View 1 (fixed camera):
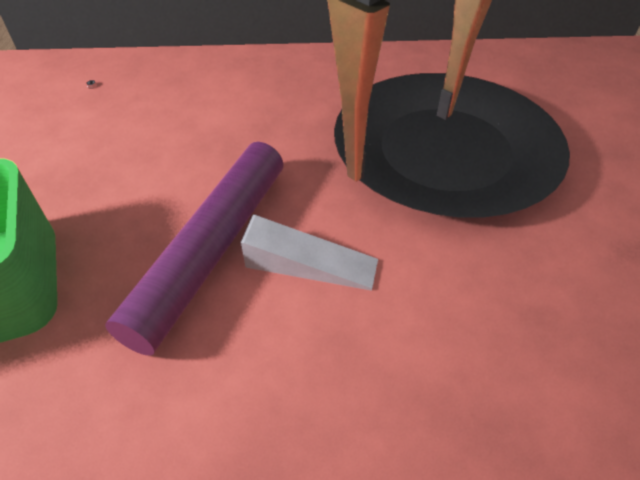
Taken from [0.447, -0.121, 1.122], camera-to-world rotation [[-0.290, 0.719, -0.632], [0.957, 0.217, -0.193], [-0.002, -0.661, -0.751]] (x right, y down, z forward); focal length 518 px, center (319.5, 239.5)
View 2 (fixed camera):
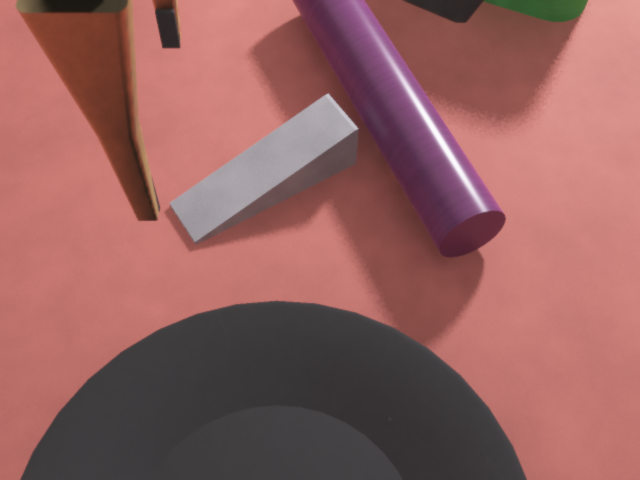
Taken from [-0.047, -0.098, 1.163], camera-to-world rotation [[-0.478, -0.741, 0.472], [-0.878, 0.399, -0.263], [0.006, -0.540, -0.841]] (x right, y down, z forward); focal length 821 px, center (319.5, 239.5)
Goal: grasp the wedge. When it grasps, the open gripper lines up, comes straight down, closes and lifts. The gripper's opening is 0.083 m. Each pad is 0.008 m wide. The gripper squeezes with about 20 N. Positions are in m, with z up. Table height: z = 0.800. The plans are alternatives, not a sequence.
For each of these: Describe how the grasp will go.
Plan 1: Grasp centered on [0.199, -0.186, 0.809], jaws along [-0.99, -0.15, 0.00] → It's held firmly, and lifts cleanly.
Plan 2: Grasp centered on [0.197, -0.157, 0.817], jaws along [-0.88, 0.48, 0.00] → The fingers miss it, and close on air.
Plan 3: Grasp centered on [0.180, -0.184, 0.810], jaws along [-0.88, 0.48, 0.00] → A finger hits the wedge on the way in.
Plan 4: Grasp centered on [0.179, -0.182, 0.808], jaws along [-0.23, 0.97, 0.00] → A finger hits the wedge on the way in.
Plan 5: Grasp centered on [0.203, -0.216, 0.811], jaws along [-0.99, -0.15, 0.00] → It's held firmly, and lifts cleanly.
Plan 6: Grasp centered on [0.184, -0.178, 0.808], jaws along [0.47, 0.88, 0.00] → It slips out of the fingers as they lift.
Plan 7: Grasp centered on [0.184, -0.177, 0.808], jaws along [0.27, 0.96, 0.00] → It slips out as the fingers close.
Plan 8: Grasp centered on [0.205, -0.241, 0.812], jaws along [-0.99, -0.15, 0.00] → It's held firmly, and lifts cleanly.
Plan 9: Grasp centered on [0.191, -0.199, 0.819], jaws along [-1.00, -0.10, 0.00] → The fingers miss it, and close on air.
